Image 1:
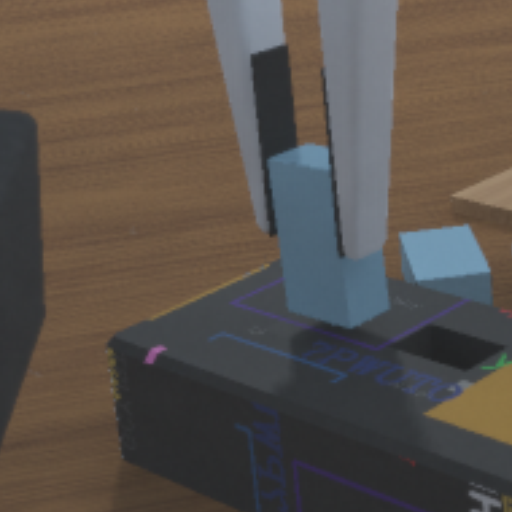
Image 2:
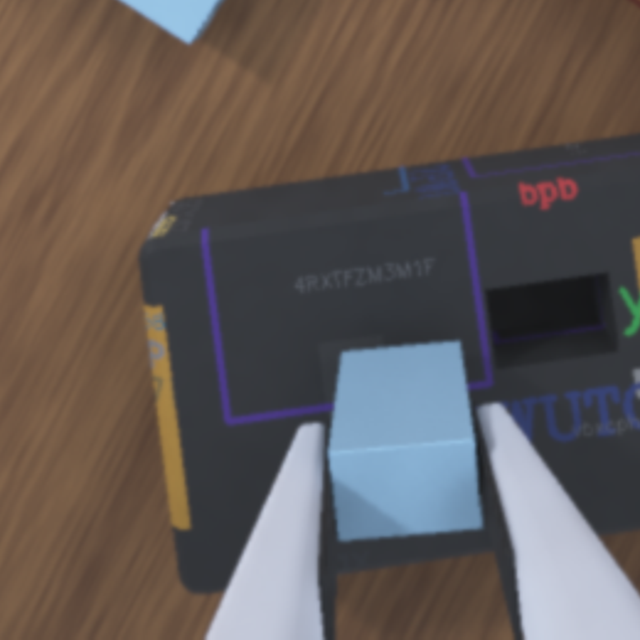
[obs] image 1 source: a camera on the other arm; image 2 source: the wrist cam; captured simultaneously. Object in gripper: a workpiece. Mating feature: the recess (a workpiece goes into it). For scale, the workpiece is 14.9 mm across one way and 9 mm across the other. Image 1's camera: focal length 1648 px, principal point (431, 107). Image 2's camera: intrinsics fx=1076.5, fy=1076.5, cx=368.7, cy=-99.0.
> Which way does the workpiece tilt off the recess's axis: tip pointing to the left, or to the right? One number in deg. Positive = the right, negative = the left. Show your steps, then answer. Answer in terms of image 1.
Tip at (338, 310)
20 mm back along its center line: (324, 196)
If it were straight, that would be at (328, 196)
The difference has a component of 4.1 px to the left
At about 6.21 px/mm, that's 4.1 / 6.21 = 0.7 mm
Its back end leans asin(0.7 / 20) = 2° that way, so its tip points to the right
So: 2
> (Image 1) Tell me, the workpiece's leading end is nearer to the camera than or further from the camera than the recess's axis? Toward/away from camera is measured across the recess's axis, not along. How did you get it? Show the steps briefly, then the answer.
Image 1: tip at (338, 310), recess at (447, 346)
Image 2: tip at (404, 381), recess at (552, 320)
Let g be the gap along the axis, d the offset away from image 1's camera, and s the offset to the right in image 1
s ≈ -17.1 mm
In image 1 it looks 7.1 mm out along the axis: 0.91 g + 0.42 d + 0.02 s = 7.1
In image 2 it looks -2.0 mm out along the axis: 0.36 g - 0.85 d - 0.38 s = -2.0
Solving: g = 3.0 mm, d = 11.3 mm
So: further
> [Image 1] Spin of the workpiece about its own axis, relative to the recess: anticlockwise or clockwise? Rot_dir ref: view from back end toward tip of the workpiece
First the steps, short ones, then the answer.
Across its tip, its midline runs from (318, 320) to (358, 301)
Matched to the recess, that would run from (319, 320) to (357, 301)
So it's rolled about 2° clockwise
So: clockwise
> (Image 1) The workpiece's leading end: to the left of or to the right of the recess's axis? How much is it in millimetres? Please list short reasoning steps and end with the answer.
Tip at (338, 310), recess at (447, 346)
Gap along the axis ≈ 2.9 mm
Pushed straight in, it lands at (340, 326)
Its miss has a component of 105.4 px to the left
Scale that way ≈ 6.17 px/mm
Offset = 105.4 / 6.17 = 17.1 mm
So: 17.1 mm left
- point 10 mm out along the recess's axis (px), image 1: (443, 288)
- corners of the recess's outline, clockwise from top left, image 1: (388, 346), (430, 323), (508, 346), (466, 371)
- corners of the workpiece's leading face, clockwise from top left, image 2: (342, 351), (459, 340), (466, 412), (349, 422)
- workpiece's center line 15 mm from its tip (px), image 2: (404, 437)
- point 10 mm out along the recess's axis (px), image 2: (567, 349)
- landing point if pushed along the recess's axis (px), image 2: (403, 372)
